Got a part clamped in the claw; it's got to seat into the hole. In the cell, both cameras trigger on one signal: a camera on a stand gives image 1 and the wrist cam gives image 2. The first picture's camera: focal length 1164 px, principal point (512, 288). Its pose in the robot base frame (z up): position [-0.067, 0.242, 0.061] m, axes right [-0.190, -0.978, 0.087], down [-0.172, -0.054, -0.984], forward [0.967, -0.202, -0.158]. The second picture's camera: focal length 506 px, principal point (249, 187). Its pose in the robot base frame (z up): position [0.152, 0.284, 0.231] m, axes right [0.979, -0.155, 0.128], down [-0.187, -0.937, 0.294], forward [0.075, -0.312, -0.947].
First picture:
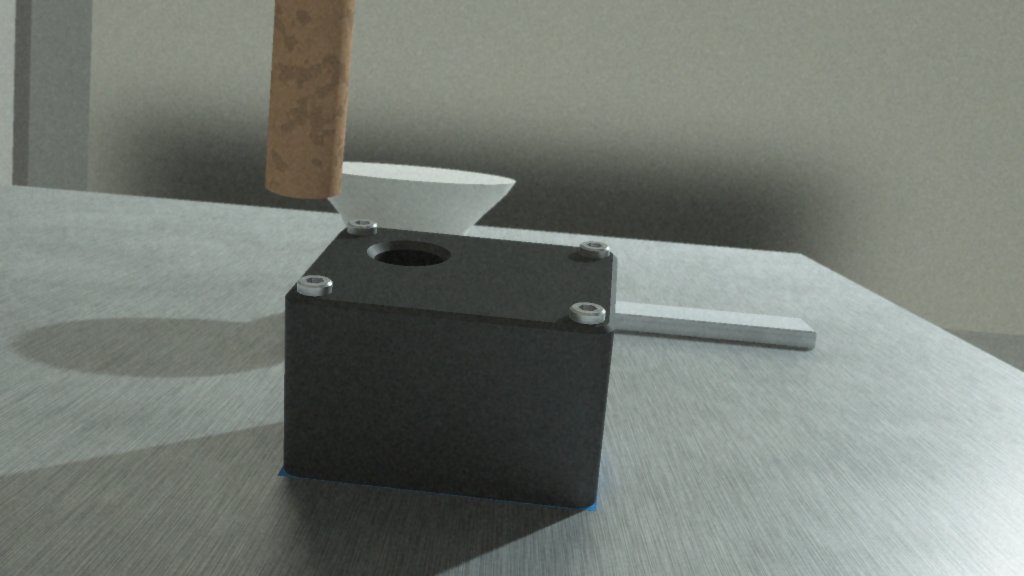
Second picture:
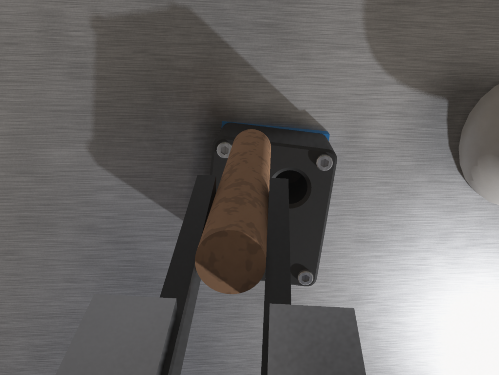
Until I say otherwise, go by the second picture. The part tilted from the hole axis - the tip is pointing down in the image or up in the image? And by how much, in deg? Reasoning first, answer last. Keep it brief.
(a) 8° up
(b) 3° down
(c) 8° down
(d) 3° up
Tip at (251, 148)
50 mm back along its center line: (243, 190)
If it were straight, that would be at (244, 182)
The difference has a component of 8.3 px down in the image
At about 3.27 px/mm, that's 8.3 / 3.27 = 2.5 mm
Its tail end leans asin(2.5 / 50) = 3° that way, so its tip points up in the image
Answer: d

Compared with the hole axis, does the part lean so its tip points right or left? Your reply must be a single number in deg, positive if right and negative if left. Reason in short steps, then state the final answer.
Tip at (251, 148)
50 mm back along its center line: (243, 190)
If it were straight, that would be at (244, 182)
The difference has a component of 1.1 px left
At about 3.39 px/mm, that's 1.1 / 3.39 = 0.3 mm
Its tail end leans asin(0.3 / 50) = 0° that way
Answer: 0

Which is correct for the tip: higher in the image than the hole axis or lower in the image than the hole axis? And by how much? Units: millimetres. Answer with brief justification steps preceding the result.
Tip at (251, 148), hole at (290, 188)
Gap along the axis ≈ 17.3 mm
Pushed straight in, it lands at (253, 139)
Its miss has a component of 48.0 px up in the image
Scale that way ≈ 2.29 px/mm
Offset = 48.0 / 2.29 = 21.0 mm
Answer: higher, 21.0 mm
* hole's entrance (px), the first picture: (409, 252)
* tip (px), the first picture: (303, 188)
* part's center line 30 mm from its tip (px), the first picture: (312, 37)
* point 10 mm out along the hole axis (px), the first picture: (411, 209)
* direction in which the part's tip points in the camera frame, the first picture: [-0.12, 0.94, 0.33]
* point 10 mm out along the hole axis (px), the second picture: (290, 195)
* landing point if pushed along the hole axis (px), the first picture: (302, 269)

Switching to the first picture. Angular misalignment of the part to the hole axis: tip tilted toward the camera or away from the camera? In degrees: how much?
away, 1°
